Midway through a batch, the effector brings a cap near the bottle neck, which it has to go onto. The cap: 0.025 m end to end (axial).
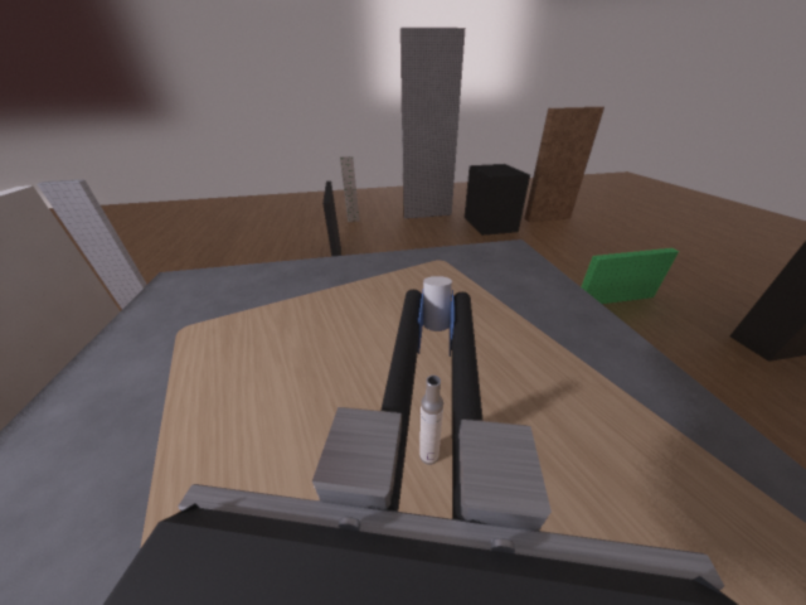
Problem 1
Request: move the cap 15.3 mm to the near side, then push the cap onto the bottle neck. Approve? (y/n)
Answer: No. That move goes the wrong way. Swing the cap's upper end 11° to the near side, pivoting on its lower end. Shift the cap 15.3 mm to the far side. Then push it straight on.
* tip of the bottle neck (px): (433, 380)
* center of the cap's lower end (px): (436, 325)
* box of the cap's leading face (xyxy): [423, 319, 449, 331]
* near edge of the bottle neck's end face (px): (433, 386)
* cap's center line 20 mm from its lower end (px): (437, 290)
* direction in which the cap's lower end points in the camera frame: [0.02, 0.92, 0.40]
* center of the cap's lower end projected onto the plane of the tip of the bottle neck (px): (432, 398)
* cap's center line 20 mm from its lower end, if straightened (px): (438, 293)
